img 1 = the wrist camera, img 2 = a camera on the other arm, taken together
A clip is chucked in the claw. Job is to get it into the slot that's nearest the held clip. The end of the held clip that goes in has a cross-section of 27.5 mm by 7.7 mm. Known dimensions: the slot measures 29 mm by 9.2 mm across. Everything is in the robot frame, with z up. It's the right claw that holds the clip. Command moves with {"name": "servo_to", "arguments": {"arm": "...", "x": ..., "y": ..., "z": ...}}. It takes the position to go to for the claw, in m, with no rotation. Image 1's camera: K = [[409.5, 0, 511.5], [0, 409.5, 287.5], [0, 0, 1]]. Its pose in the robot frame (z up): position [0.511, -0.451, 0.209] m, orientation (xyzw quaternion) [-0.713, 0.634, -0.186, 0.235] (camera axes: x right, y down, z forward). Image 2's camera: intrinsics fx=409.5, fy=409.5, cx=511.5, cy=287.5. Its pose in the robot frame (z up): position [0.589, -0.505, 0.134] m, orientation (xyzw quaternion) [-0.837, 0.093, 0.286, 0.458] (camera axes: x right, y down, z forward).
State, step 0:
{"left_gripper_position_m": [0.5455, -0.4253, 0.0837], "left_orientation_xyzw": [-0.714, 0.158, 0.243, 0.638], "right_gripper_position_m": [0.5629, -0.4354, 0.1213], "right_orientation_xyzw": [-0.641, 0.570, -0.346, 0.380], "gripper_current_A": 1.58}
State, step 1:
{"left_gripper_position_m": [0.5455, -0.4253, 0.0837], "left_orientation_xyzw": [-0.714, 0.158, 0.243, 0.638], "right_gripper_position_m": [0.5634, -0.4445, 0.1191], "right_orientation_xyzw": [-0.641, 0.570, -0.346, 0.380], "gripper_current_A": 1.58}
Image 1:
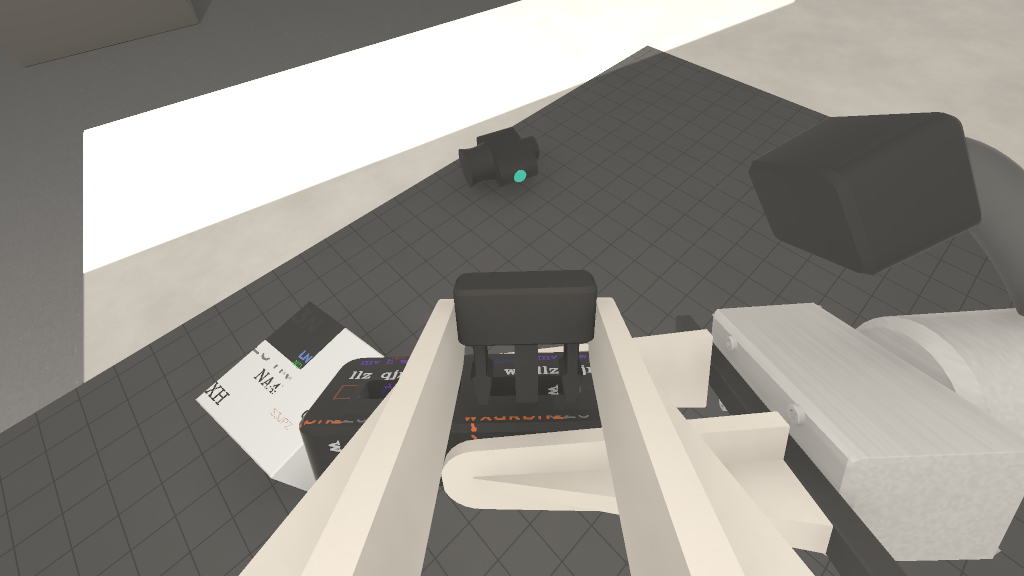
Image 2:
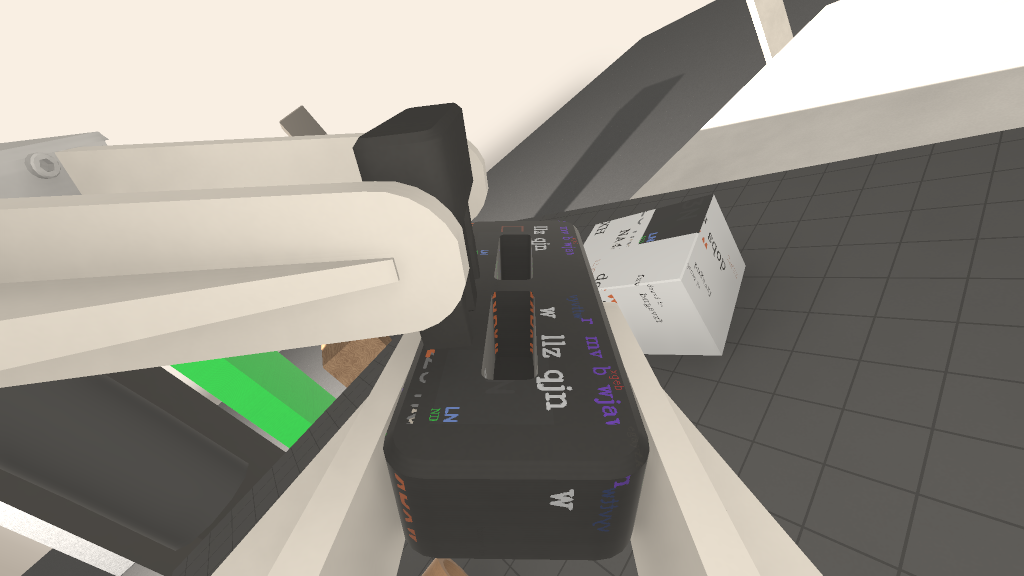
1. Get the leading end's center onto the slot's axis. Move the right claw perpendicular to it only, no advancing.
{"name": "servo_to", "arguments": {"arm": "right", "x": 0.5719, "y": -0.4440, "z": 0.1135}}
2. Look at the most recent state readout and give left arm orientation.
[-0.714, 0.158, 0.243, 0.638]
